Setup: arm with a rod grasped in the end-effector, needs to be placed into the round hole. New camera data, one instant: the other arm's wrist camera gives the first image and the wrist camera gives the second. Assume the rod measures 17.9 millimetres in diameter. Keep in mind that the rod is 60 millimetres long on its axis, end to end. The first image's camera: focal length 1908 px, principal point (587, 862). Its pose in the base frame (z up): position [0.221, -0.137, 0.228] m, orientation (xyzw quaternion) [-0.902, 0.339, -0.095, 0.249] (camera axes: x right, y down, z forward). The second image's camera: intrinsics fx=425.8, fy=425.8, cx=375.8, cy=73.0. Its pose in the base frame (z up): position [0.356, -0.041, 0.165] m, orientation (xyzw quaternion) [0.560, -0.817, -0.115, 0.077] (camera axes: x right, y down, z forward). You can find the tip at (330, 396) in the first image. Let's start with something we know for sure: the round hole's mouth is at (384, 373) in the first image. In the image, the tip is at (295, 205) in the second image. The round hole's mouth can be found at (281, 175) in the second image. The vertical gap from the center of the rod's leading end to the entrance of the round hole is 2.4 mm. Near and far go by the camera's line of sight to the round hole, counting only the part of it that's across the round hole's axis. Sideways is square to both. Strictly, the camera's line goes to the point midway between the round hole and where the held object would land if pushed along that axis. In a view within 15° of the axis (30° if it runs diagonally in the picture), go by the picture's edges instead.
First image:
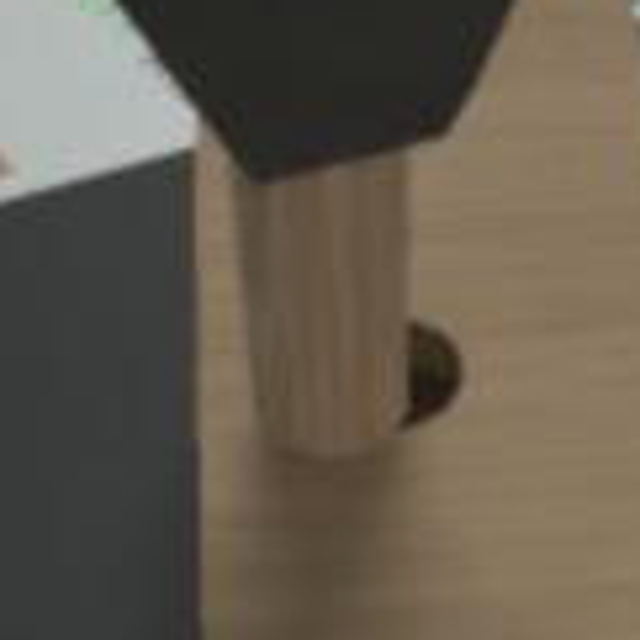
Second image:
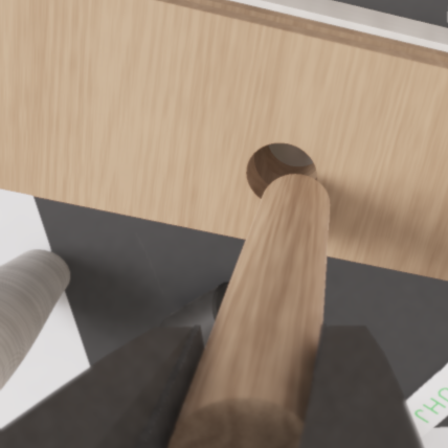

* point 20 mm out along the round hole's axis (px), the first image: (368, 239)
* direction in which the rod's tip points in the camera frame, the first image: [-0.09, 0.47, 0.88]
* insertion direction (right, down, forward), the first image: [0.00, 0.51, 0.86]
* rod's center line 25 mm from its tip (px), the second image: (282, 268)
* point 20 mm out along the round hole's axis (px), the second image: (261, 221)
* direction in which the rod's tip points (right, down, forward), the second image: [-0.07, -0.21, 0.97]
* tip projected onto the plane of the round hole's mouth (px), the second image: (297, 200)
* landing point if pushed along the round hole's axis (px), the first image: (332, 411)
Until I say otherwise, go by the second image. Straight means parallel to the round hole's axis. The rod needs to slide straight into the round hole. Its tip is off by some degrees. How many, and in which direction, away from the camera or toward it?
4.9 degrees, away from the camera.
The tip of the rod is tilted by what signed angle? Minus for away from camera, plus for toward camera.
-4.9°
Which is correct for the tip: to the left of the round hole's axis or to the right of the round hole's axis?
right
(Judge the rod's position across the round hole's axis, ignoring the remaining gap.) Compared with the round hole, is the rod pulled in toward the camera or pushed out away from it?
Pushed out
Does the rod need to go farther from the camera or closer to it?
Closer to the camera, by 6 mm.
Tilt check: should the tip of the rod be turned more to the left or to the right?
right
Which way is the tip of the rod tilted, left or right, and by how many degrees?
Left, 2.9 degrees
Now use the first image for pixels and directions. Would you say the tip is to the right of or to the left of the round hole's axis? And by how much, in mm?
7 mm left
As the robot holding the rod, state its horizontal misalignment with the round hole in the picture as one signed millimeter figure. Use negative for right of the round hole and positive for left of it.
+7 mm
